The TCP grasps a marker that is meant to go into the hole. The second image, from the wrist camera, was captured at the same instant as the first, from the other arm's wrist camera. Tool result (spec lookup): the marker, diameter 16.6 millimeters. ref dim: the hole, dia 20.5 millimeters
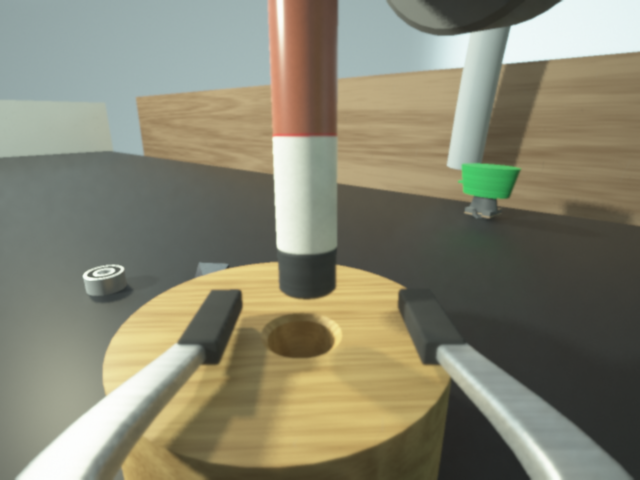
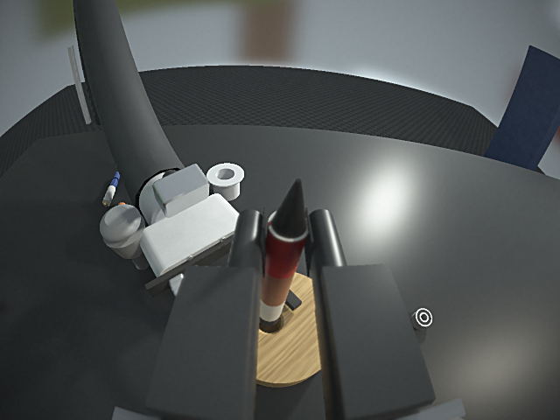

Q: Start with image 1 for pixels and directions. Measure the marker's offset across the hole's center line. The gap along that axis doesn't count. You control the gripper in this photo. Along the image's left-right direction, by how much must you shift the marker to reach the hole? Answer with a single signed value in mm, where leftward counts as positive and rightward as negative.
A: +2.0 mm
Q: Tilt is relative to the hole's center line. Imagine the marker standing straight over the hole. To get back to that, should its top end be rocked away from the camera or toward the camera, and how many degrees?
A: Toward the camera, 2.9 degrees.
